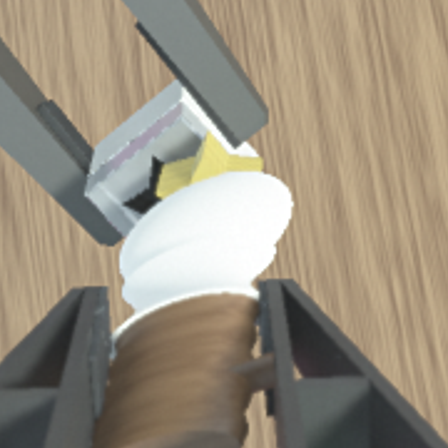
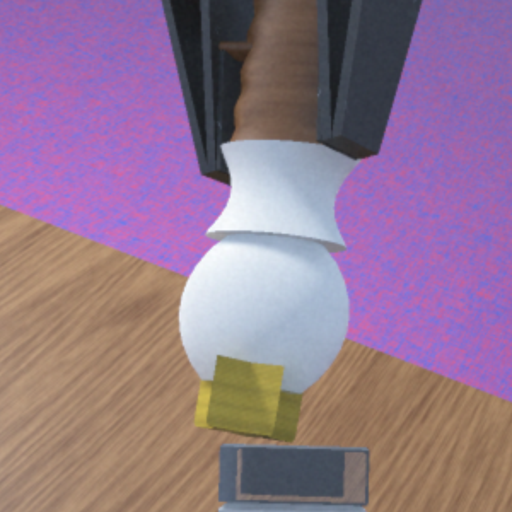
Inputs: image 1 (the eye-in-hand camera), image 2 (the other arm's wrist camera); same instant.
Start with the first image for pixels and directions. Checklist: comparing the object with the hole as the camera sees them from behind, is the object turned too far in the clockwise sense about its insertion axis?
Yes
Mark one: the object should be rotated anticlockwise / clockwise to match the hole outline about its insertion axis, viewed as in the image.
anticlockwise
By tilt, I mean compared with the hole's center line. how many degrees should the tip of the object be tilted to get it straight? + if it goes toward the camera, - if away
-5.8°
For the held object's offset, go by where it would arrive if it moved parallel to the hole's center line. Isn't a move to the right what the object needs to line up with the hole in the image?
No
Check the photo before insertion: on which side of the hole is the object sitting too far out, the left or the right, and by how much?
The right, 6.3 mm
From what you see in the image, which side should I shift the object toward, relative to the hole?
The left
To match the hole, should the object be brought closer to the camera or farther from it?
Farther
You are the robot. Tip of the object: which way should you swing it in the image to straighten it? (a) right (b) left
b
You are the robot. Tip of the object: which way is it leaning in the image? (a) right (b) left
a
